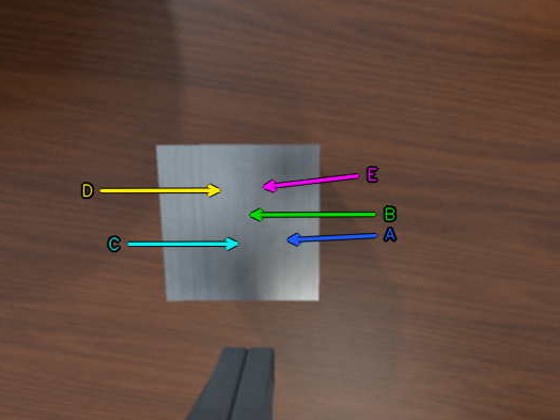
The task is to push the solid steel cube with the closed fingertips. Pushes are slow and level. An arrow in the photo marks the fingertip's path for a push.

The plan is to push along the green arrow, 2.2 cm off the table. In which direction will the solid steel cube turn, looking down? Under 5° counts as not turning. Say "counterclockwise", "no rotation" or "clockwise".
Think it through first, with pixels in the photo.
The push goes from (374, 214) to (252, 214).
In the photo, it goes mostly left.
The center of mass is at (250, 214).
The push's line passes through the center of mass.
Pushing left, through the center of mass, slides it with almost no turn.
Answer: no rotation
